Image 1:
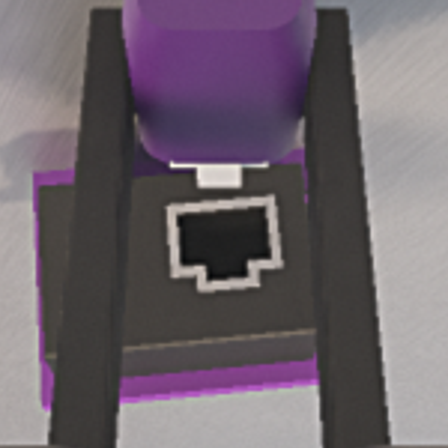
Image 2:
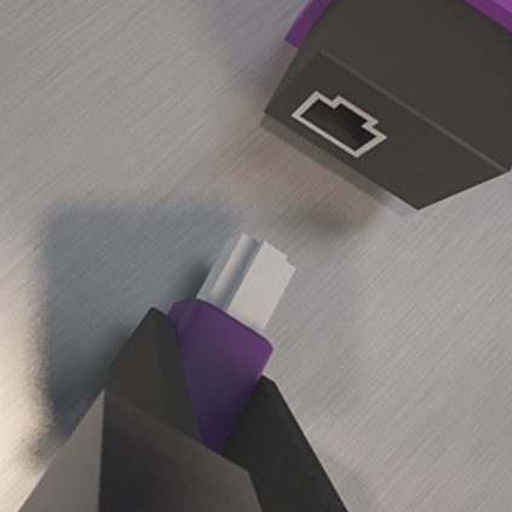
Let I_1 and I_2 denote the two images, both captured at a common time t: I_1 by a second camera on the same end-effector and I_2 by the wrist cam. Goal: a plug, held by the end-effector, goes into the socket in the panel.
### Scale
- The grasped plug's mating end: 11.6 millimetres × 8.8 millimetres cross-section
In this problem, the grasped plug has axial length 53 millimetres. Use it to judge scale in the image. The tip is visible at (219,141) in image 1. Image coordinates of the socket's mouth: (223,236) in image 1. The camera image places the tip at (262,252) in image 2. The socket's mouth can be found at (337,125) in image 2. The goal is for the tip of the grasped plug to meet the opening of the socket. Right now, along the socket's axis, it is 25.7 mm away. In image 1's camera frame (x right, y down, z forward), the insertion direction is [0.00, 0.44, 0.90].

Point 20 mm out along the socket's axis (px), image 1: (224,196)
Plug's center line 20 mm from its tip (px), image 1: (219,87)
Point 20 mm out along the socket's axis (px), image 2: (287,218)
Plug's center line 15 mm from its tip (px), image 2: (223,323)
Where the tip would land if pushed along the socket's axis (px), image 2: (323,137)
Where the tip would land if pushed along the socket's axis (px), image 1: (219,198)
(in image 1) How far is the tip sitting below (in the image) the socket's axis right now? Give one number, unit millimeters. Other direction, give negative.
-5.2
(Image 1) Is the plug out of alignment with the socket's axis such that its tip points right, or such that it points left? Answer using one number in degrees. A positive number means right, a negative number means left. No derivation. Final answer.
0
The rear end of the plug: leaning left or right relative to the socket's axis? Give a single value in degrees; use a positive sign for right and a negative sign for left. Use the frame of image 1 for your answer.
0
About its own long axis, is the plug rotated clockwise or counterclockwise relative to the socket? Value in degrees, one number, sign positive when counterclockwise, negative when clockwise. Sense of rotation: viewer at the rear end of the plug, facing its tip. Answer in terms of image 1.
-5
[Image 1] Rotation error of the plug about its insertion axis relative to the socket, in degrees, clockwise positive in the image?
+5
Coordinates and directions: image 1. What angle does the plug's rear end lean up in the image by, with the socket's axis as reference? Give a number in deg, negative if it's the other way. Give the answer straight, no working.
0
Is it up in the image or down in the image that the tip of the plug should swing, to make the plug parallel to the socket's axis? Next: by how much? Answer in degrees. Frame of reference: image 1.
0°
